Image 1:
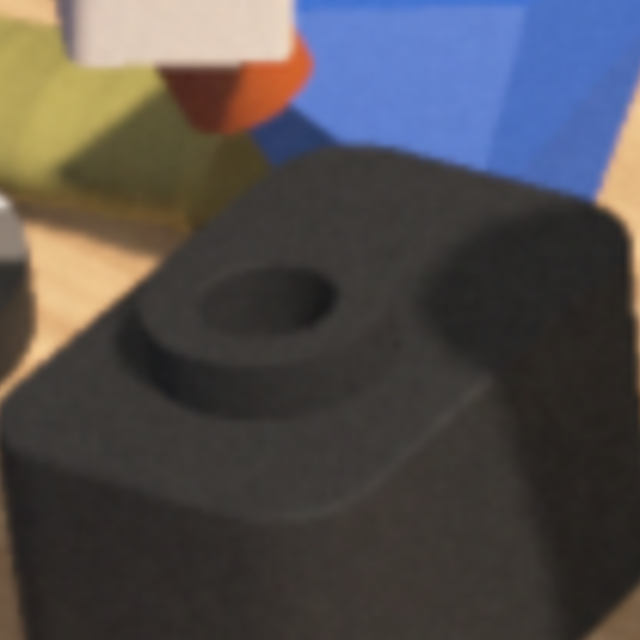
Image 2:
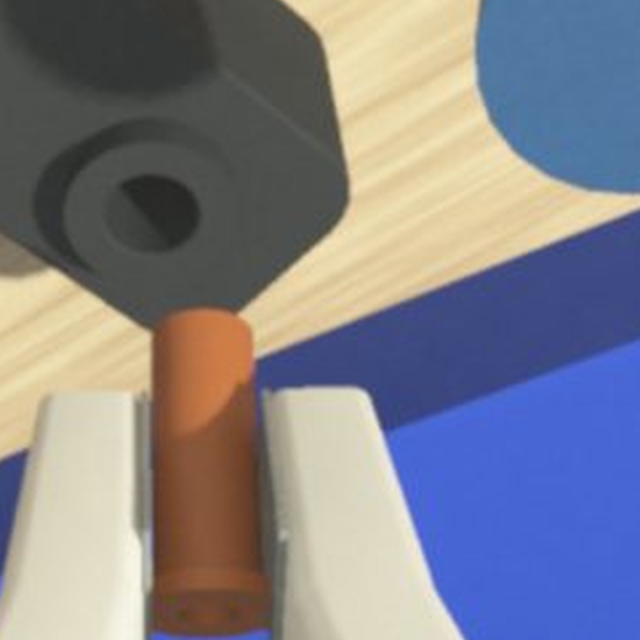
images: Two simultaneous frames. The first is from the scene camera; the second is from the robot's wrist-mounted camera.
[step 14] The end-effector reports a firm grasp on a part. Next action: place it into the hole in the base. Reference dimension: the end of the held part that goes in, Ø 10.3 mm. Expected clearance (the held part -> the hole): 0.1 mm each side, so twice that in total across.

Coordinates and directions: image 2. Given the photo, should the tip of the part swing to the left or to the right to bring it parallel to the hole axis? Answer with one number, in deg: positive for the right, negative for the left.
-1

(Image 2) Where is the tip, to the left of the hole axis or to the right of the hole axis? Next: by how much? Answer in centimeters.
Right, 0.49 cm

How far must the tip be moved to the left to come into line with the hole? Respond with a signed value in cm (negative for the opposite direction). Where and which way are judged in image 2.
0.49

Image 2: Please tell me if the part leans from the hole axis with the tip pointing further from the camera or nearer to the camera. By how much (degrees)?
Nearer, 22°

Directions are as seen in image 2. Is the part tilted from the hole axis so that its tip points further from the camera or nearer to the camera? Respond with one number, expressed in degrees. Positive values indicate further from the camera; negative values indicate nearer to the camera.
-22

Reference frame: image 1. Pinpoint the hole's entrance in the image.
(266, 298)

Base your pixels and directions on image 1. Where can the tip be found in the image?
(249, 88)

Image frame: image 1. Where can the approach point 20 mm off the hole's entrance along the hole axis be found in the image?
(239, 71)

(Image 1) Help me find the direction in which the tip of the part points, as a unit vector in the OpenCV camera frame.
[0.37, 0.69, 0.62]

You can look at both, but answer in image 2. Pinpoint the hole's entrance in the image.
(150, 216)

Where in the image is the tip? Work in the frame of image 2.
(201, 335)

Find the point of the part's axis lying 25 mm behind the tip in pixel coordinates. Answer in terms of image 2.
(207, 568)

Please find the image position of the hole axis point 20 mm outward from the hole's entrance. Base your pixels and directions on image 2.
(152, 330)

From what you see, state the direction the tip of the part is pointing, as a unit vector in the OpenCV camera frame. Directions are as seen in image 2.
[-0.02, -0.90, 0.44]

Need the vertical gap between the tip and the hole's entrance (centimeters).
2.12 cm

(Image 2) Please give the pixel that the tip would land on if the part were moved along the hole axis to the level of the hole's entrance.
(195, 215)

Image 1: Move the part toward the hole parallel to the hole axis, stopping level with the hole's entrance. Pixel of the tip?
(277, 331)
